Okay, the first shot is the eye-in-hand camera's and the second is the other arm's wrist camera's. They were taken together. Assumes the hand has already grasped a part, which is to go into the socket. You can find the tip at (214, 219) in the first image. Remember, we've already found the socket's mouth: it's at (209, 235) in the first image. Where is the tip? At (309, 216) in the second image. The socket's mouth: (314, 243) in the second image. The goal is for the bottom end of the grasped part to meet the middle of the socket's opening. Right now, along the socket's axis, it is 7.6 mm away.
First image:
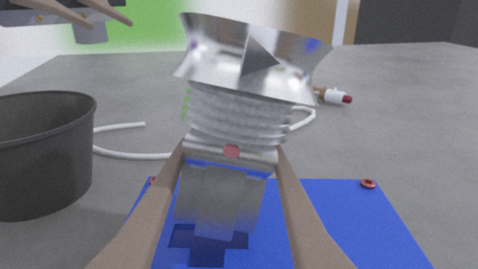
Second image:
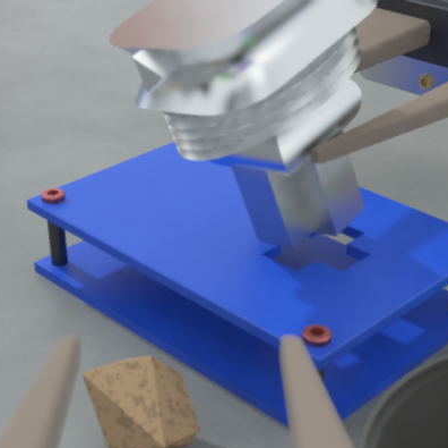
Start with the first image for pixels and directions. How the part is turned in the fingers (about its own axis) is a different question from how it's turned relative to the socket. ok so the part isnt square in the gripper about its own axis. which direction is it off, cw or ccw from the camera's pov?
ccw

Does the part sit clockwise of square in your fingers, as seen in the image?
No

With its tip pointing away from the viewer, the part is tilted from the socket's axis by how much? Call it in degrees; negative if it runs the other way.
-14

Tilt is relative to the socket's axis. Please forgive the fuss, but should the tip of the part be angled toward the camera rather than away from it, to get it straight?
No

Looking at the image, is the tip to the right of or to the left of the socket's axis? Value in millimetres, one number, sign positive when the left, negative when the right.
-2.0

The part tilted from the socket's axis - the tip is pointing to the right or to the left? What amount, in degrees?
left, 14 deg

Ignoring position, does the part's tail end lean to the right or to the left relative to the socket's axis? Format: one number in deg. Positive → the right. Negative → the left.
14
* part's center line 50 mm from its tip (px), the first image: (243, 80)
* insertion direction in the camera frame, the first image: [0.00, 0.90, 0.43]
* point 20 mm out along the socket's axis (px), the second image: (319, 174)
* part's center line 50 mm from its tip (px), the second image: (252, 39)
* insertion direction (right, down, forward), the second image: [0.00, 0.82, 0.57]
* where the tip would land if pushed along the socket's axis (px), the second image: (307, 241)
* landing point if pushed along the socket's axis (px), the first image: (215, 235)

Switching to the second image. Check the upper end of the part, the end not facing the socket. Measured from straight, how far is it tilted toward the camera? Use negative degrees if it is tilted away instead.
5°

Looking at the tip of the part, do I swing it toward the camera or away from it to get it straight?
Toward
